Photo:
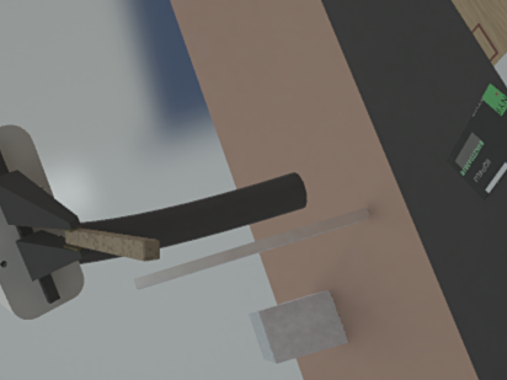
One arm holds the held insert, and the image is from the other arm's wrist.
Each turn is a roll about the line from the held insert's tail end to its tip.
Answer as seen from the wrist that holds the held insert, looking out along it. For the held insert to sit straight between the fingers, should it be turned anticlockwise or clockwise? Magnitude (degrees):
clockwise, 17.5°
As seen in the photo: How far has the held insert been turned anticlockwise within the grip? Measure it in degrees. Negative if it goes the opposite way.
-17.5
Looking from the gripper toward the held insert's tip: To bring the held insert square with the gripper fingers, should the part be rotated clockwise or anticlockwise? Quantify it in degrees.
clockwise, 17.5°
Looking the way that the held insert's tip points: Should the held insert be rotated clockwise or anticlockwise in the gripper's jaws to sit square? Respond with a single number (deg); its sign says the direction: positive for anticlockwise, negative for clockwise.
-17.5
